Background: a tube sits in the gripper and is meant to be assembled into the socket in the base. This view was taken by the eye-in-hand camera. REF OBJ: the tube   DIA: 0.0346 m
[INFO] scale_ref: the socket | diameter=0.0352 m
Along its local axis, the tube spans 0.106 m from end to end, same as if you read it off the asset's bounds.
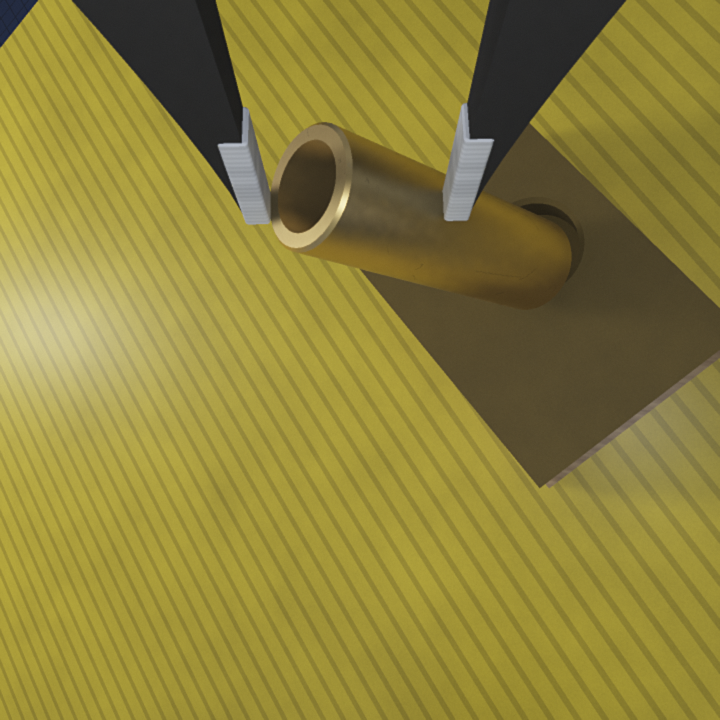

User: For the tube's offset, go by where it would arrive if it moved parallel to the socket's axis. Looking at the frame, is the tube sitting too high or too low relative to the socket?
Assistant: Too low
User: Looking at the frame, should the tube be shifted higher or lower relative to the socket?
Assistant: Higher
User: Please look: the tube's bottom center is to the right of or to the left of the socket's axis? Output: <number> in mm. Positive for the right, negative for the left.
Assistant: 0.6
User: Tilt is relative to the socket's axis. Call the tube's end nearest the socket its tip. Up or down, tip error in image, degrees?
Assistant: Down 3°
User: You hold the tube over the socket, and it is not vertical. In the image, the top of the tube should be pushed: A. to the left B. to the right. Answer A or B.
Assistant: B
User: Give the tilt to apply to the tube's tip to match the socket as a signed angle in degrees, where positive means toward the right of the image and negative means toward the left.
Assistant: -23°
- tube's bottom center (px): (529,264)
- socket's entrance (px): (531,246)
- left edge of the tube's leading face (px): (490,271)
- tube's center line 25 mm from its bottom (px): (489,250)
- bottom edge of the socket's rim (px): (532,290)
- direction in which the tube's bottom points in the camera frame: [0.73, 0.09, 0.68]
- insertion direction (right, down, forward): [0.40, 0.05, 0.92]
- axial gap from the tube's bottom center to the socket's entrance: 10.7 mm
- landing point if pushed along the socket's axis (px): (533,269)
